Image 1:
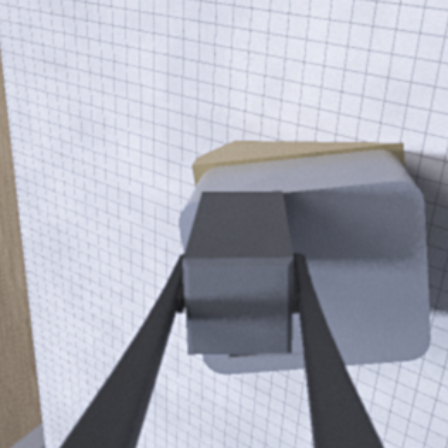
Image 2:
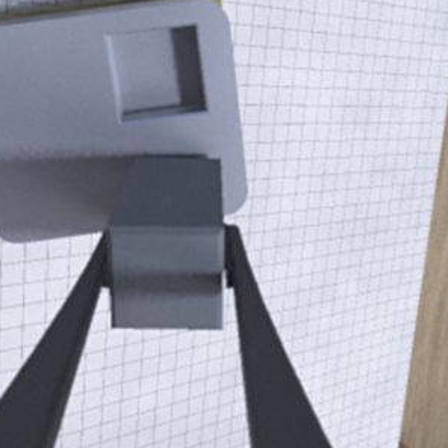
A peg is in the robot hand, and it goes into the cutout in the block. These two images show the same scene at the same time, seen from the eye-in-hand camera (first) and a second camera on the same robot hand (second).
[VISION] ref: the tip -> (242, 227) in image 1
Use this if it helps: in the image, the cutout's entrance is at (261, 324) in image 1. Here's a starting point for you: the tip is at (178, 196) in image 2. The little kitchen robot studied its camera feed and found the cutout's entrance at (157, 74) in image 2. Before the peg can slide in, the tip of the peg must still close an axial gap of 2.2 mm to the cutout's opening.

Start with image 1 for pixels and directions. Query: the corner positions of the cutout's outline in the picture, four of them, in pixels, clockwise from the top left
(219, 294), (294, 287), (302, 353), (230, 358)
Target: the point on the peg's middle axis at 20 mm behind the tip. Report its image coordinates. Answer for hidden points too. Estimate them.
(241, 256)
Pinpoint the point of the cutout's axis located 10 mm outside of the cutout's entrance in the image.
(259, 342)
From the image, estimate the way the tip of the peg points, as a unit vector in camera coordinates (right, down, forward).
[-0.02, -0.28, 0.96]
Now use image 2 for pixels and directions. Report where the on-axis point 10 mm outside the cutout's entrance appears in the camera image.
(157, 81)
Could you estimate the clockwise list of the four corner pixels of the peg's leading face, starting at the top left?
(140, 160), (216, 161), (215, 231), (142, 230)
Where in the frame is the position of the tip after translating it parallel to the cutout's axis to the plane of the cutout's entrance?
(178, 193)
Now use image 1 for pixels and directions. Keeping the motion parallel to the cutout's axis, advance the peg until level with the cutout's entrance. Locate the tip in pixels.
(243, 224)
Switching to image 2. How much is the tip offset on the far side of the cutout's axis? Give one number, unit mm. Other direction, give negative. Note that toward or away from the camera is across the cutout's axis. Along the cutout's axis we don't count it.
33.1
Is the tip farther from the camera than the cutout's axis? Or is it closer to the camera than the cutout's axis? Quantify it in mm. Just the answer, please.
33.1 mm farther
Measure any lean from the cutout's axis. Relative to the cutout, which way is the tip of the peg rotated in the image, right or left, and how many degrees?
Right, 4 degrees
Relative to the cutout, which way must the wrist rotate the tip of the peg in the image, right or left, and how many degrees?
Left, 4 degrees
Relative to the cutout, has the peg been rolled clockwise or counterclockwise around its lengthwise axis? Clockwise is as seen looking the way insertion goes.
Clockwise
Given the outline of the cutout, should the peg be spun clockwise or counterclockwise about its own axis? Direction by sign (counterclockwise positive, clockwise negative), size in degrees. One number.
7
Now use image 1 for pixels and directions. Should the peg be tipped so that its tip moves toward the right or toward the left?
Its tip should move toward the right.
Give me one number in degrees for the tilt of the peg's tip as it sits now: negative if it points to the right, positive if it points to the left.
+4°
